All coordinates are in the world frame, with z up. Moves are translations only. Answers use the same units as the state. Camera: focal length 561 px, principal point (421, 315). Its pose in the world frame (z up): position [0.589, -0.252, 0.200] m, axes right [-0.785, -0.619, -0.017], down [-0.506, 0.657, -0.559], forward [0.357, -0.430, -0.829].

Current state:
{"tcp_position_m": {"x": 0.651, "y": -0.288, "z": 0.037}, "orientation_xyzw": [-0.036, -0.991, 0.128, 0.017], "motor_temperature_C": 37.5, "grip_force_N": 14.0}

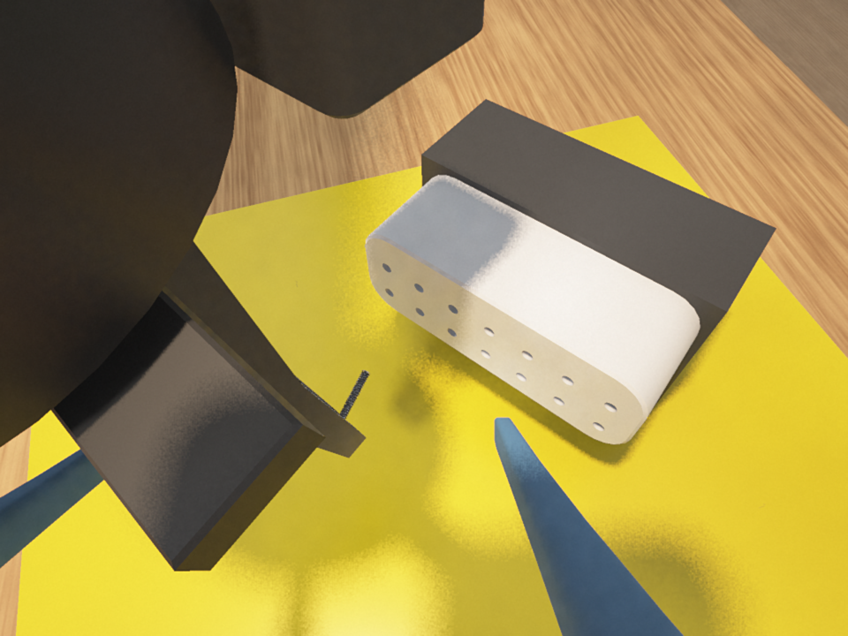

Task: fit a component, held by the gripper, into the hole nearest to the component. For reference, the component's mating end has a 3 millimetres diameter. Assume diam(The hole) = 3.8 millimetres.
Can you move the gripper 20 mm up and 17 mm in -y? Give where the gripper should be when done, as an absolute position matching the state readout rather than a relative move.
{"x": 0.651, "y": -0.305, "z": 0.057}
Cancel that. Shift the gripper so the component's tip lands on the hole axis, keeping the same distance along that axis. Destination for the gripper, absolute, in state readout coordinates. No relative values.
{"x": 0.652, "y": -0.288, "z": 0.037}
